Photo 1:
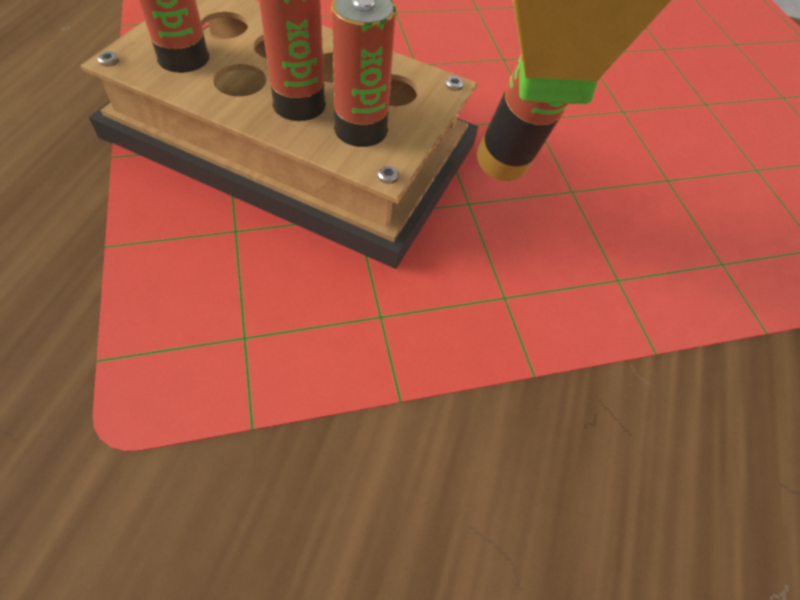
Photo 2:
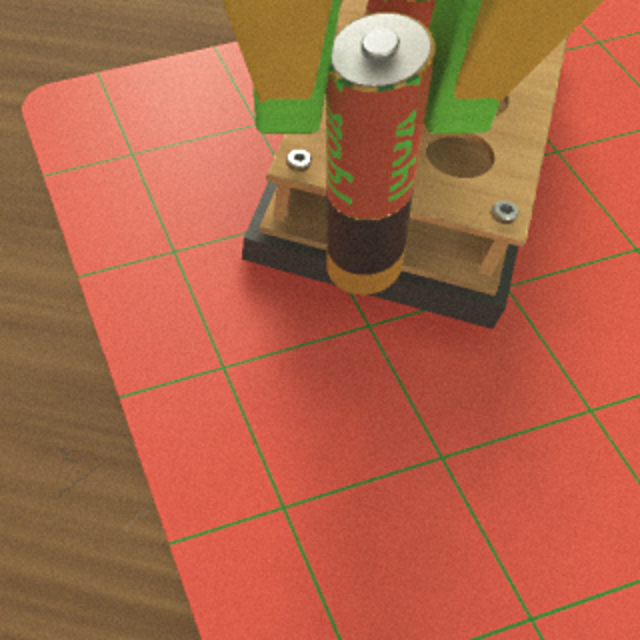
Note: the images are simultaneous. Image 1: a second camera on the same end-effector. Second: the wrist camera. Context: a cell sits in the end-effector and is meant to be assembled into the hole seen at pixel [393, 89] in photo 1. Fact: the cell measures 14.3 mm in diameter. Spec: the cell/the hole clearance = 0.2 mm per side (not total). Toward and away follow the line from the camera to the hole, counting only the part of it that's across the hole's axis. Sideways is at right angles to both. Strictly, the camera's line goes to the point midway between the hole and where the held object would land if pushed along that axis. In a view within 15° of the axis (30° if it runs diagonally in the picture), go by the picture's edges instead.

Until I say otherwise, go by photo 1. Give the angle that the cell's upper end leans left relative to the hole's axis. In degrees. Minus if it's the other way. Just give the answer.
-6

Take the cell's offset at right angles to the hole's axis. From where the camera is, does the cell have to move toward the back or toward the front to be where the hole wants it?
back

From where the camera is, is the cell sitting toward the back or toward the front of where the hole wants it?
front

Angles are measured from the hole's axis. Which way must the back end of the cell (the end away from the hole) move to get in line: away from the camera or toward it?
Away from the camera
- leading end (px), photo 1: (502, 159)
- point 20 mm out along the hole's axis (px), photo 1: (398, 24)
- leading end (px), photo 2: (364, 264)
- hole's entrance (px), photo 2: (460, 153)
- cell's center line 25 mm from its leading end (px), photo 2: (370, 176)
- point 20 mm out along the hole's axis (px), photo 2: (494, 70)
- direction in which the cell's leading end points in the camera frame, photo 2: [0.19, 0.37, 0.91]
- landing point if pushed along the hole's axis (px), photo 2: (362, 269)
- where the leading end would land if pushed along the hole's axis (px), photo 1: (501, 163)
